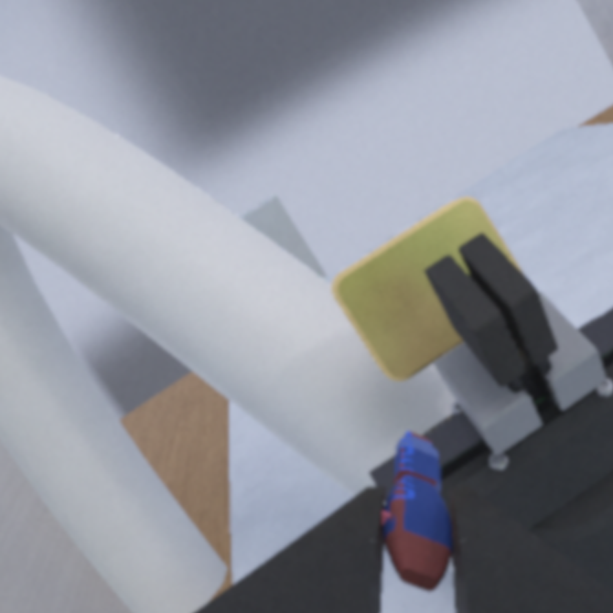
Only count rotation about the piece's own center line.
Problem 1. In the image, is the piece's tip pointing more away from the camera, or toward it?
away
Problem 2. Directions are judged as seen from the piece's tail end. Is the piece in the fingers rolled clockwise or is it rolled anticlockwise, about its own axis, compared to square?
clockwise
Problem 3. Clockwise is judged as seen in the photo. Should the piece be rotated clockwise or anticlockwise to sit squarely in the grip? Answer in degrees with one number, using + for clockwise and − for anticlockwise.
-24
